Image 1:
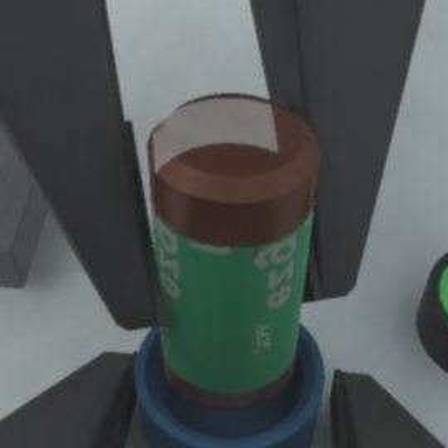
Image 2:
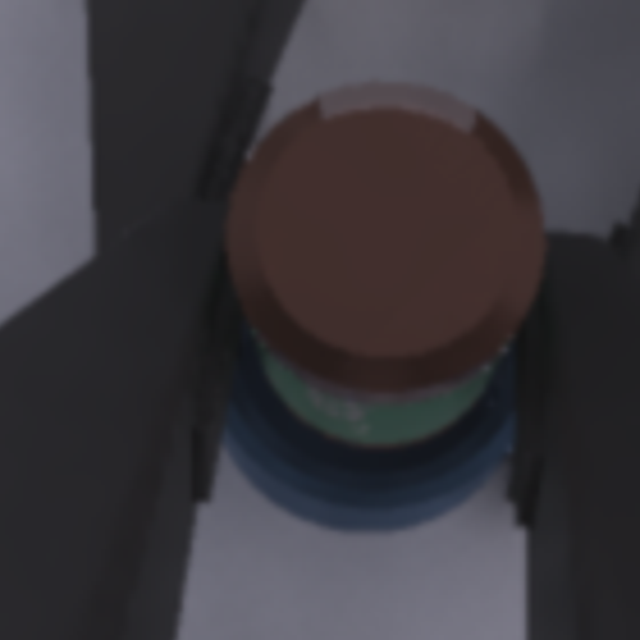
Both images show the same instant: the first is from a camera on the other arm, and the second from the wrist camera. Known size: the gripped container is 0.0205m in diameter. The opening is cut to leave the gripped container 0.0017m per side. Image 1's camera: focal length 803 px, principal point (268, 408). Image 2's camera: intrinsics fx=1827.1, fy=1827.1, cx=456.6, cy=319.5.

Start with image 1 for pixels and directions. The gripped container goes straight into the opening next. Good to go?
No. Tilt the gripped container's tail end 5 deg nearer to the camera, pivoting on its lower end. Then slide it straight in.
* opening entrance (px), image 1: (230, 369)
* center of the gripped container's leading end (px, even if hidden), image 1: (228, 366)
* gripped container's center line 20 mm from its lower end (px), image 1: (230, 274)
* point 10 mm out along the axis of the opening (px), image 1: (231, 331)
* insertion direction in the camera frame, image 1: [-0.05, 0.52, 0.85]
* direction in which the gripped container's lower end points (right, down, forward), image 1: [-0.05, 0.60, 0.80]
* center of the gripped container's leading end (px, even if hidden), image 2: (379, 331)
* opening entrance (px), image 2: (375, 334)
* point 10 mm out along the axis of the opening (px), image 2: (380, 305)
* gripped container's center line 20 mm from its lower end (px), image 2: (382, 290)
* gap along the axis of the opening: 0.9 mm
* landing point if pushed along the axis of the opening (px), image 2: (378, 333)
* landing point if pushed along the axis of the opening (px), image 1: (228, 369)
